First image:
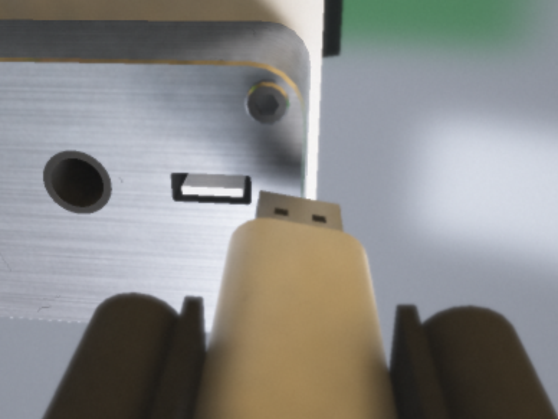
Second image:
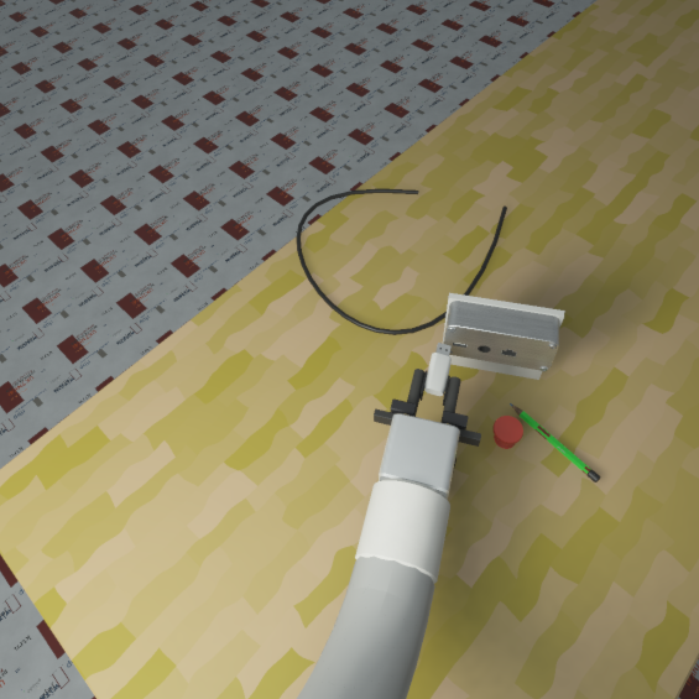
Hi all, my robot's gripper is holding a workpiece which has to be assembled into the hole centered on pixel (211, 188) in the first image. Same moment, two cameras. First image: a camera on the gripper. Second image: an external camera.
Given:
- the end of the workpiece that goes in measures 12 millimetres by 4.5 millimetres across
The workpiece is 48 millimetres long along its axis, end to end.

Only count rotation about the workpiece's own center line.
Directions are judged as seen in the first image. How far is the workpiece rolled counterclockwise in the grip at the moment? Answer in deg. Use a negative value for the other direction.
-10
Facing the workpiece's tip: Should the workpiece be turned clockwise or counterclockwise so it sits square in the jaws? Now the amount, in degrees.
10° clockwise
